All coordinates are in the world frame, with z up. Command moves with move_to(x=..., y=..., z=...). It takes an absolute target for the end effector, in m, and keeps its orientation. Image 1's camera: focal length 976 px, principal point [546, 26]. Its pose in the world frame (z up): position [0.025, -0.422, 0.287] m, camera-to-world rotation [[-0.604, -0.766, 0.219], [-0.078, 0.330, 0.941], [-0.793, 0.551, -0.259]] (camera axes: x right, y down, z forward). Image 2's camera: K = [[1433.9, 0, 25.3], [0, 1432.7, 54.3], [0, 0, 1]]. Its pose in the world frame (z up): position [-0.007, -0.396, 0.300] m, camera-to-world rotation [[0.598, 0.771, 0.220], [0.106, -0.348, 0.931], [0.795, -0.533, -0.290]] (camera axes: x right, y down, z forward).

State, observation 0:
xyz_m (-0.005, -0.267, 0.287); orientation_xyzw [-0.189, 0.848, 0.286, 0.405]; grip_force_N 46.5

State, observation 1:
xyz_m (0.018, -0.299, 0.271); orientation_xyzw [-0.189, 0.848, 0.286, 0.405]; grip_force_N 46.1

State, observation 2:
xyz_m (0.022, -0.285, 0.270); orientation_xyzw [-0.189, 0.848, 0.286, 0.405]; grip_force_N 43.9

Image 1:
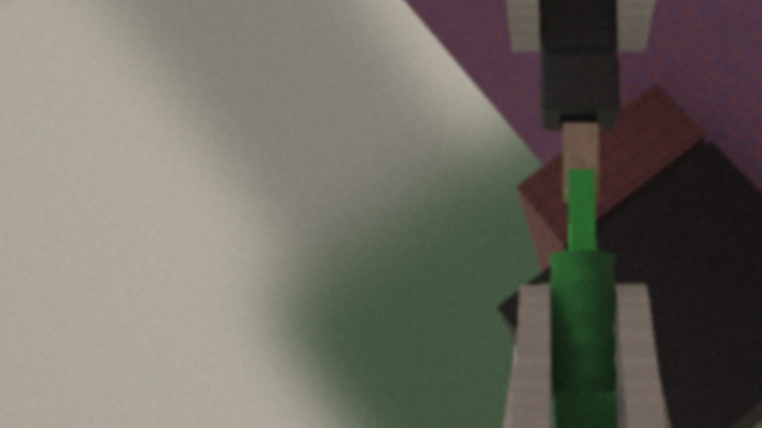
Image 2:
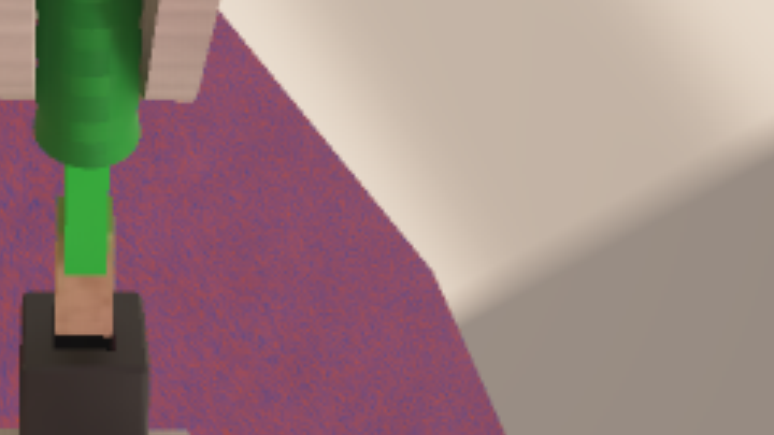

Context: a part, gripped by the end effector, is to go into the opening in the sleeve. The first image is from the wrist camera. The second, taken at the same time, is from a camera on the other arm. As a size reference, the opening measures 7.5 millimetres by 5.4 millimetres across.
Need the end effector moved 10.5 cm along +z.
move_to(x=0.022, y=-0.285, z=0.375)
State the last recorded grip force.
43.9 N
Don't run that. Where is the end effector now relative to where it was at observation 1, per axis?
(0.004, 0.014, -0.001)
